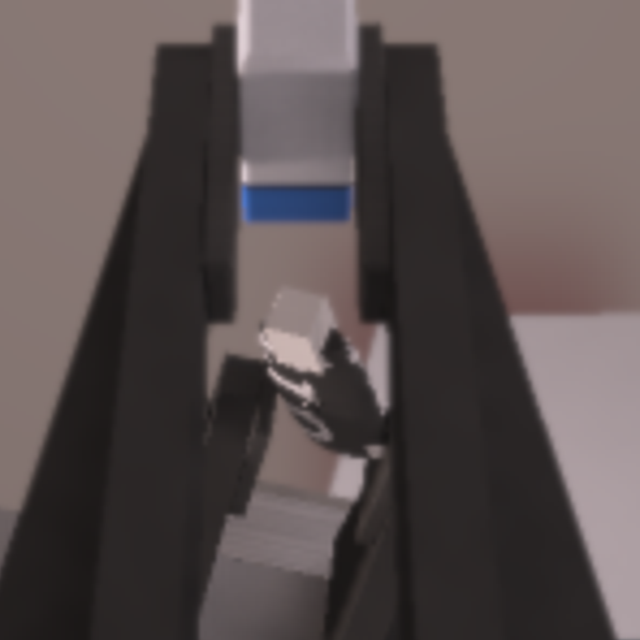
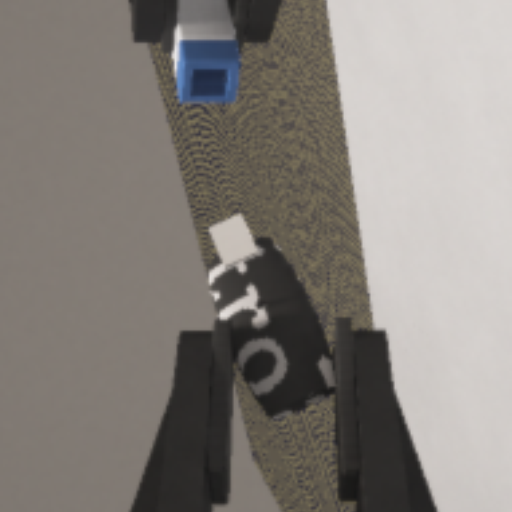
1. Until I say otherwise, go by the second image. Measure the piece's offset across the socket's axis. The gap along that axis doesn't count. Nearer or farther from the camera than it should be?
farther
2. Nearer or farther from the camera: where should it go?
nearer
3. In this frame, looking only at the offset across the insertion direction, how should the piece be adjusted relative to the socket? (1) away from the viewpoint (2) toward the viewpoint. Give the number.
2
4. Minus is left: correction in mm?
1 mm
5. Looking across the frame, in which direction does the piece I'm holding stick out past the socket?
To the left.
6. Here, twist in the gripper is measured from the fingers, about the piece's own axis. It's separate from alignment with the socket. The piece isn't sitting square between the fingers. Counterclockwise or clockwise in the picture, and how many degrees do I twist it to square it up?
Clockwise, 12.5°
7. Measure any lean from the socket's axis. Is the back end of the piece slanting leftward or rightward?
It slants rightward.
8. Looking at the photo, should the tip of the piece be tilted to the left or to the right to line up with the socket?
To the right.
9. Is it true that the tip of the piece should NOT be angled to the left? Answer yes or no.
yes
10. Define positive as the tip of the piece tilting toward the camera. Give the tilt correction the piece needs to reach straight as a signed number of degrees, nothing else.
-2.8
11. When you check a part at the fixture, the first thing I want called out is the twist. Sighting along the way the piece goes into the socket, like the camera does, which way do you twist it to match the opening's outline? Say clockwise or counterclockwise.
clockwise
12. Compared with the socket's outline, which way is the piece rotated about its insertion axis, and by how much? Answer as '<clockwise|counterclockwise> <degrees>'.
counterclockwise 21.1
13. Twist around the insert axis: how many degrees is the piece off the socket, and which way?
21.1°, counterclockwise
